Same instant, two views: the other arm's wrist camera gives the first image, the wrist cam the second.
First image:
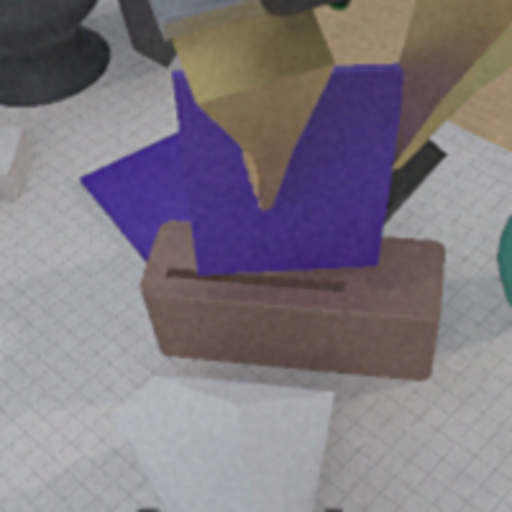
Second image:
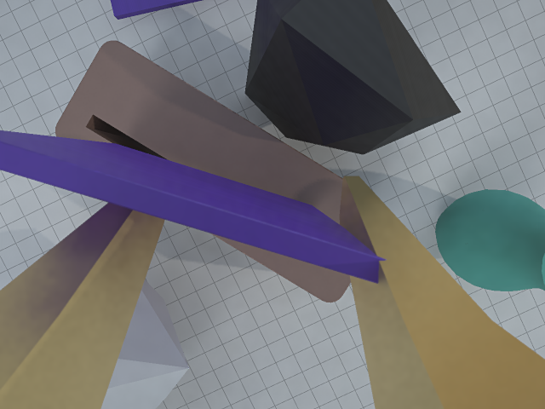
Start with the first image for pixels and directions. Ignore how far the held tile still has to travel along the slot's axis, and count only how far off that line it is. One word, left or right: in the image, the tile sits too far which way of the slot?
right

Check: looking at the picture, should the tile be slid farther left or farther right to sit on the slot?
Farther left

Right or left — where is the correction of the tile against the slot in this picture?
Left

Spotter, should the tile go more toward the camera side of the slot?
Yes

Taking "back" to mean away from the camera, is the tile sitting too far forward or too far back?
too far back

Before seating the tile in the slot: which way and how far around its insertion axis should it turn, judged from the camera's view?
clockwise 14°

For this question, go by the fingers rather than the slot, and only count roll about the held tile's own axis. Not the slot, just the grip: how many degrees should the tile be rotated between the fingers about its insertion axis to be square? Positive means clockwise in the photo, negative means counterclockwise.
-17°

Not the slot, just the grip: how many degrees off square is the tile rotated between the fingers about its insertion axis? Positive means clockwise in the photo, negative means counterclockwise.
17°

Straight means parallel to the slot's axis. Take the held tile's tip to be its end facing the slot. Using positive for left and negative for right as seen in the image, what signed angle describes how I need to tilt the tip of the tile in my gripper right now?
-4°
